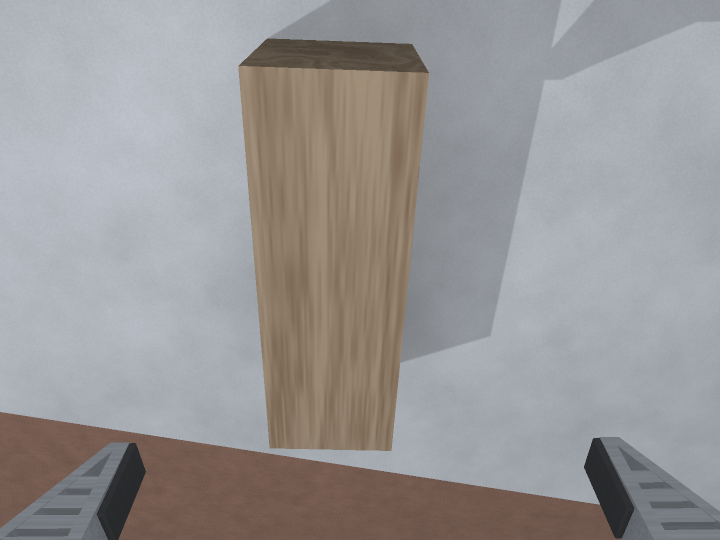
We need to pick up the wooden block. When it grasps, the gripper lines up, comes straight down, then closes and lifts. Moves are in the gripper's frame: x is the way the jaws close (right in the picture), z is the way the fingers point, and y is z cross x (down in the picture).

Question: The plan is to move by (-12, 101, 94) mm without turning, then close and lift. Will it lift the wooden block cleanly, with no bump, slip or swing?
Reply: No.

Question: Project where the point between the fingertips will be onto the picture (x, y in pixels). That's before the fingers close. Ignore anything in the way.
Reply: (338, 433)

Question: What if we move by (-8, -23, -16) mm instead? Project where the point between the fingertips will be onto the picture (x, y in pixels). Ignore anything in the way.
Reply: (314, 442)

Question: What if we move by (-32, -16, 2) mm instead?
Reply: (207, 395)

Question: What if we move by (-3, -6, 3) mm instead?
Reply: (349, 424)

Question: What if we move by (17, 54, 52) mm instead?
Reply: (411, 436)
